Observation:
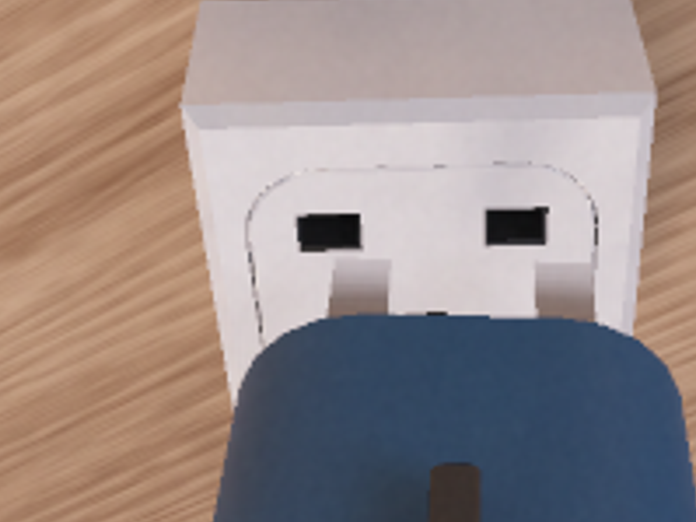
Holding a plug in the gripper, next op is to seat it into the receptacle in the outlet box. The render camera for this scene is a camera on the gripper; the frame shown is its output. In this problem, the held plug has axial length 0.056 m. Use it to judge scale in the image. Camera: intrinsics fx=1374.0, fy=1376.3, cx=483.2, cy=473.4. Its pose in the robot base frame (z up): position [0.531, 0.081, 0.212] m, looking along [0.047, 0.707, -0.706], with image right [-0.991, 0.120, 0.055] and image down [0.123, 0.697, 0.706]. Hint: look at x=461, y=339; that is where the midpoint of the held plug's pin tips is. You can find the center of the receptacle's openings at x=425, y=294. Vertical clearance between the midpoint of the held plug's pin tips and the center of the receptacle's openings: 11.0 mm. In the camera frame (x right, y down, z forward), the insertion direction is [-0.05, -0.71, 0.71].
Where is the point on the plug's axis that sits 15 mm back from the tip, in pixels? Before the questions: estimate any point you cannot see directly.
x=460, y=425

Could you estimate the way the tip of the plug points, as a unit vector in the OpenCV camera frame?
[0.00, -0.69, 0.72]

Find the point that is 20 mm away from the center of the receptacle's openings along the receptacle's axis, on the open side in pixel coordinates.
x=429, y=403

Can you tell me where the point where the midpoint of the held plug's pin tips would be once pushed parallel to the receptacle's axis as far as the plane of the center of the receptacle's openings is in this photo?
x=457, y=282

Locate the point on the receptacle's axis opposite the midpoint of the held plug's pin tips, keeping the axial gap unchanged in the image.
x=427, y=351

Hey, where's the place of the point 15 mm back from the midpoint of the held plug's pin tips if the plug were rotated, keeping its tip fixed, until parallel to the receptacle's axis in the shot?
x=467, y=427

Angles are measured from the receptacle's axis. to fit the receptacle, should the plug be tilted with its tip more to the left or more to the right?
left

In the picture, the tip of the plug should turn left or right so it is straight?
left

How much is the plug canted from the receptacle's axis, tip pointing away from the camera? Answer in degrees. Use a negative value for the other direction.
1

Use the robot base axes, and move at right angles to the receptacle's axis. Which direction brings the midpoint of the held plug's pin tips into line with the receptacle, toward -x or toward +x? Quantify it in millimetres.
+x, 4.2 mm

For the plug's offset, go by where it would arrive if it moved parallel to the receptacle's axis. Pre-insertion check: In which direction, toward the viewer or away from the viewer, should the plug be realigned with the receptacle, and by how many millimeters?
Away from the viewer, 1.6 mm

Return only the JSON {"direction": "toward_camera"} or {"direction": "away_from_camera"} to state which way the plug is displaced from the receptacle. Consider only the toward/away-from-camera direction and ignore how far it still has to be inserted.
{"direction": "toward_camera"}

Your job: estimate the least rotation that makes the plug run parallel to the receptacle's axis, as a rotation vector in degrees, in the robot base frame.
[-1, -3, 0]

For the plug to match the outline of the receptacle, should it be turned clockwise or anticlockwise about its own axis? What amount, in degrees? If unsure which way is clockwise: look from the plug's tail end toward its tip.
anticlockwise, 1°

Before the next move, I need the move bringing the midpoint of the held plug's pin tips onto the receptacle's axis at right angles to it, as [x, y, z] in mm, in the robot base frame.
[4.2, 1.2, 0.0]

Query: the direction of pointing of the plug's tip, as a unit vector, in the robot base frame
[-0.05, 0.02, -1.00]
